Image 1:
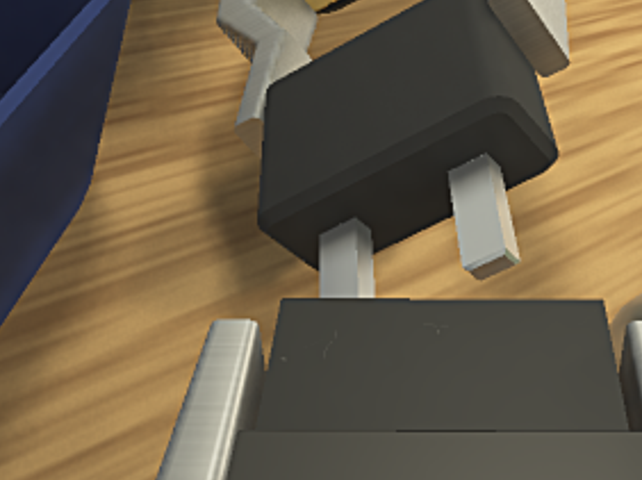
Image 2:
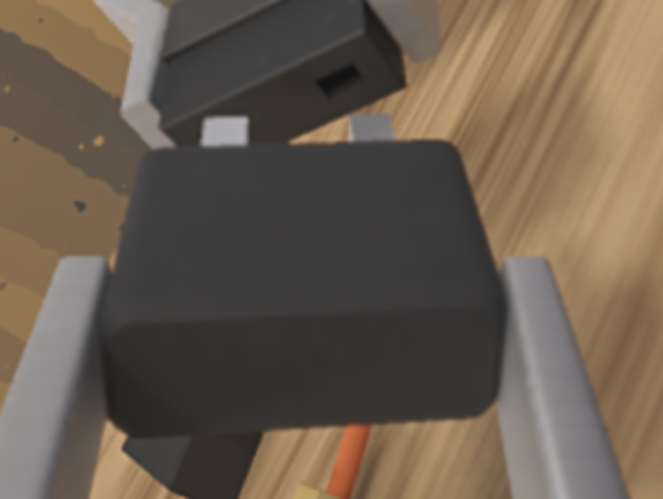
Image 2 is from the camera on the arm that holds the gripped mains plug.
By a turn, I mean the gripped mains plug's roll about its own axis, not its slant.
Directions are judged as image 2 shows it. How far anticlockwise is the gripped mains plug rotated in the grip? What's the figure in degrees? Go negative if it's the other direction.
0
